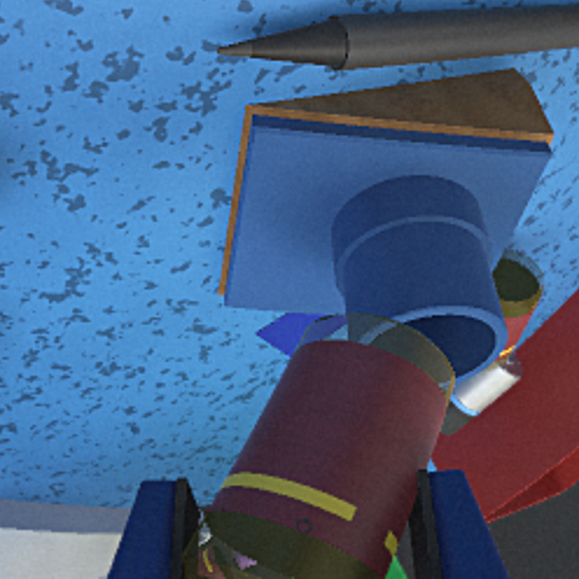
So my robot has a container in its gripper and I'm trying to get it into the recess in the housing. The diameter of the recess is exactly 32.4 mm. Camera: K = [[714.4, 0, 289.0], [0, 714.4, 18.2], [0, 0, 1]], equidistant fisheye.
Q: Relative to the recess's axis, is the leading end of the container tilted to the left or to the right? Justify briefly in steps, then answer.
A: Leading end at [380, 356]
30 mm back along its center line: [320, 492]
If it were straight, that would be at [397, 502]
The difference has a component of 74.6 px to the left
At about 6.19 px/mm, that's 74.6 / 6.19 = 12.1 mm
Its rear end leans asin(12.1 / 30) = 24° that way, so its leading end points to the right
Final answer: Right
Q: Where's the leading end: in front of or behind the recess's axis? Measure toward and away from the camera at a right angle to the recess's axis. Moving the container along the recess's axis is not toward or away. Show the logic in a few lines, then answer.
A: Leading end at [380, 356], recess at [429, 353]
Gap along the axis ≈ 19.1 mm
Pushed straight in, it lands at [370, 278]
Its miss has a component of 83.4 px toward the viewer
Scale that way ≈ 2.49 px/mm
Offset = 83.4 / 2.49 = 33.5 mm
Final answer: In front
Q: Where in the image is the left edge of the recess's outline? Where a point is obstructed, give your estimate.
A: [362, 364]
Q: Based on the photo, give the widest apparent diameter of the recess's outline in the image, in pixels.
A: 136 px
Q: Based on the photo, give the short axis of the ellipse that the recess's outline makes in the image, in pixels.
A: 68 px
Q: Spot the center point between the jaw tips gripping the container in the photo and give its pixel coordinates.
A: [303, 494]
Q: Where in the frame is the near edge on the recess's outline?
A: [425, 316]
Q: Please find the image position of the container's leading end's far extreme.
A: [385, 391]
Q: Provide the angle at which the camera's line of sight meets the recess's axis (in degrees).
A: 59°
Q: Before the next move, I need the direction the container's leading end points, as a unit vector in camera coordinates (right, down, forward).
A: [0.39, -0.47, 0.79]
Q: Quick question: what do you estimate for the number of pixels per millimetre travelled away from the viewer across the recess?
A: 2.1
